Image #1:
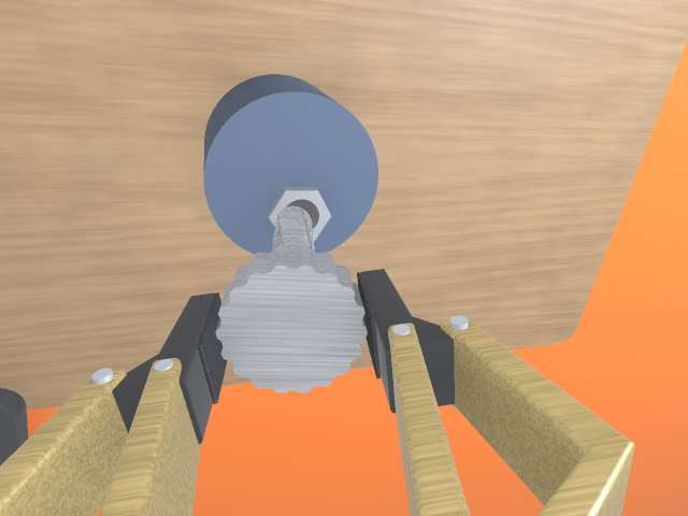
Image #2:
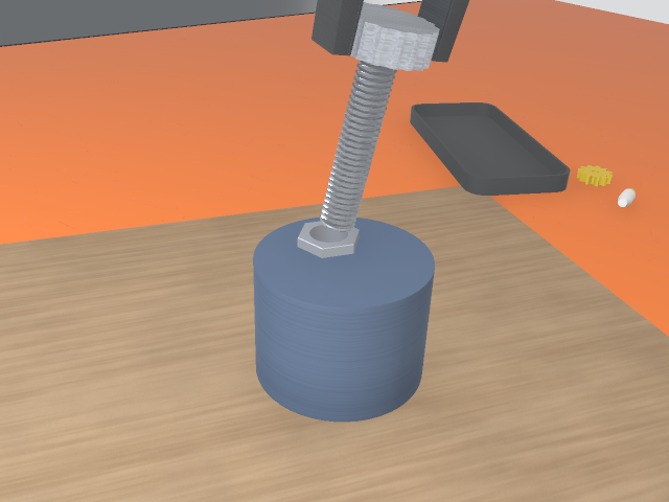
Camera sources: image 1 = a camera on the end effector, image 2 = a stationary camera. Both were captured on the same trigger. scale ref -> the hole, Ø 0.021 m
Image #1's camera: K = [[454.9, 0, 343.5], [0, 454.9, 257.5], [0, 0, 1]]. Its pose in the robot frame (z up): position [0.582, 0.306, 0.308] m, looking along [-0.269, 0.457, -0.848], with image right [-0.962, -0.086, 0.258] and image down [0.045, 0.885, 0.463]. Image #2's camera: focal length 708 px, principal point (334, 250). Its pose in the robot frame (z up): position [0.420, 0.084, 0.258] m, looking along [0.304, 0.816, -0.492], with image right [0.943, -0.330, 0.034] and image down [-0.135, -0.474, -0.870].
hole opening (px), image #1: (300, 217)
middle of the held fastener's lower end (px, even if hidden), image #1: (293, 222)
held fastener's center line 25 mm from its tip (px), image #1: (293, 238)
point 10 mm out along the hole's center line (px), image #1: (304, 224)
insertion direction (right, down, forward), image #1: [-0.26, -0.46, 0.85]
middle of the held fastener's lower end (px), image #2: (336, 222)
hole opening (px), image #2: (328, 233)
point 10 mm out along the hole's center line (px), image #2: (329, 216)
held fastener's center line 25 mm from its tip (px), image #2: (347, 182)
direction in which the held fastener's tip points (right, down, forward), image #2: [-0.22, 0.84, 0.50]
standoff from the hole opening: 5.2 mm
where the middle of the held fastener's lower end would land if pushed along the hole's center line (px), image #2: (336, 231)
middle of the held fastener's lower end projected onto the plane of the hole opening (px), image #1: (292, 219)
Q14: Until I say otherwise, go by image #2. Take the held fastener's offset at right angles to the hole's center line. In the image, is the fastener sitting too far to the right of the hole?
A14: Yes
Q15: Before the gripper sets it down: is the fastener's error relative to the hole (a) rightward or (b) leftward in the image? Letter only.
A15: a
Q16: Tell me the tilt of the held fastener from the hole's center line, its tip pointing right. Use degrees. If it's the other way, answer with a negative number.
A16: -11
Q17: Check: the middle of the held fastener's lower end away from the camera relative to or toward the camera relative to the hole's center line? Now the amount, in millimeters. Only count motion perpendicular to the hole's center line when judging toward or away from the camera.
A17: 2.6 mm away
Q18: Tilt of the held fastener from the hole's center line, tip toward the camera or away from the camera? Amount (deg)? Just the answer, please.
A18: 1° away
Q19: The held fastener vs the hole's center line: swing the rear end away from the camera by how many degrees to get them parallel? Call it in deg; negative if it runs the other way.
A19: 1
